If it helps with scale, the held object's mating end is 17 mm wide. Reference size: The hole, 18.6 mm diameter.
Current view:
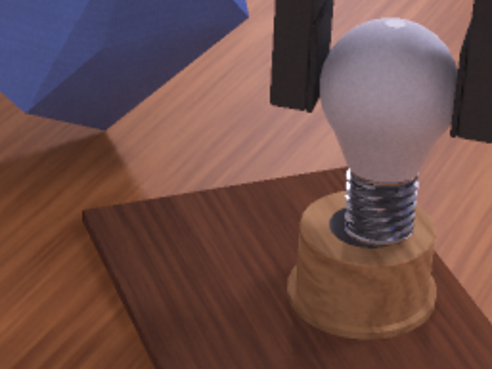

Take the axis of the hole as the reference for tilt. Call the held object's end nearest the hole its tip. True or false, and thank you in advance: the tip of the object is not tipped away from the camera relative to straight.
True

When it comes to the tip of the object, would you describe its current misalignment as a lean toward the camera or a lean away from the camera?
Toward

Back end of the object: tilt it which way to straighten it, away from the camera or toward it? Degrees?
Toward the camera, 5.3°

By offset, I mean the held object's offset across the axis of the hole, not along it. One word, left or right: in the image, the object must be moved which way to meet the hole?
left

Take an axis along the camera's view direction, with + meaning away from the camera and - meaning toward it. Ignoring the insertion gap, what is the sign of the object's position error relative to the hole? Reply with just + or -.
-

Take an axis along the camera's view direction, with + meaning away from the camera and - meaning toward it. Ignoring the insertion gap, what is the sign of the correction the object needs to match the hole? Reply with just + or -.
+

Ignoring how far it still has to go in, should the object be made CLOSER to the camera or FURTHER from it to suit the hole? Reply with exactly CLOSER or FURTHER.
FURTHER
